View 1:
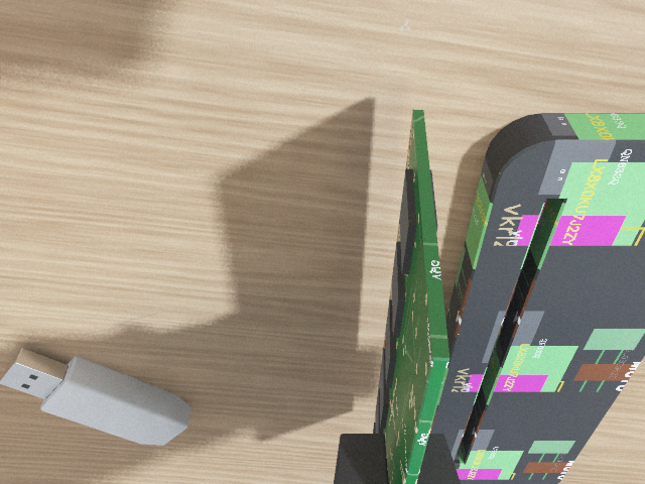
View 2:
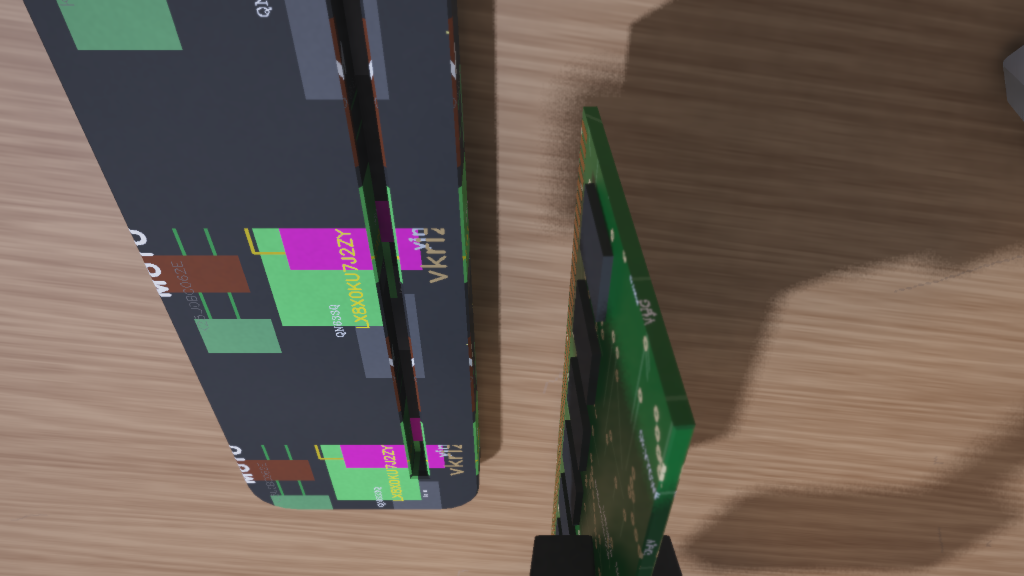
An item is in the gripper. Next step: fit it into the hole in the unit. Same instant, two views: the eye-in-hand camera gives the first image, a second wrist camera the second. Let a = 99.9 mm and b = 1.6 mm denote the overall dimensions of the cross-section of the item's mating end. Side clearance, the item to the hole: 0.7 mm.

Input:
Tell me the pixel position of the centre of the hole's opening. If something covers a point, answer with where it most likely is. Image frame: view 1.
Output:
(494, 367)
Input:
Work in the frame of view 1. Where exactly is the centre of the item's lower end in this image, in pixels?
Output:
(390, 321)
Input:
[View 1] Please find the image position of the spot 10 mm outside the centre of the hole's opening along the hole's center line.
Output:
(504, 405)
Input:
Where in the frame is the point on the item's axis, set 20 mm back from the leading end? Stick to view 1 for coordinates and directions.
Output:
(391, 408)
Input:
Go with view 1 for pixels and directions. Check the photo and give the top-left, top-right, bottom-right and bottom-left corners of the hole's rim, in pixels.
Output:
(545, 205), (562, 205), (464, 462), (454, 462)
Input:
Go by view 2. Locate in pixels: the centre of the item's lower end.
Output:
(566, 385)
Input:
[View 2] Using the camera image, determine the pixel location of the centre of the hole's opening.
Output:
(389, 285)
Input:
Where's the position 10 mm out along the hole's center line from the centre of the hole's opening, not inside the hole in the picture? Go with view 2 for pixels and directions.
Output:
(380, 337)
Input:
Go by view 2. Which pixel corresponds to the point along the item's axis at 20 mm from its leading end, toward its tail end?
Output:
(585, 496)
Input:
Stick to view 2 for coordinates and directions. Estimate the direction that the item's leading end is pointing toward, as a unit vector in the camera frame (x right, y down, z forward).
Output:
[-0.07, -0.69, 0.72]
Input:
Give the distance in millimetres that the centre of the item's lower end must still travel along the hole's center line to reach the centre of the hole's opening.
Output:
2.2 mm
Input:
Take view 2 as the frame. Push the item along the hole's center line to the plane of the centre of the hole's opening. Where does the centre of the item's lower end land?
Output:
(566, 374)
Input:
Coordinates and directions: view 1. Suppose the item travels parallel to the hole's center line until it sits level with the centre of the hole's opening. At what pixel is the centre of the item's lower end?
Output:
(389, 313)
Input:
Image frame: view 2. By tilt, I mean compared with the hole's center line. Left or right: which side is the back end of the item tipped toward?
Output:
Right
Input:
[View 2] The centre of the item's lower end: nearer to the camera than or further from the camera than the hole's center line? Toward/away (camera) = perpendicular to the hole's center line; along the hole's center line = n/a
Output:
Further
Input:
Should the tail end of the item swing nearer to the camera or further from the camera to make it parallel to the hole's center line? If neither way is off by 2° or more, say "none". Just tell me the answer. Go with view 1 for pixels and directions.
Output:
none
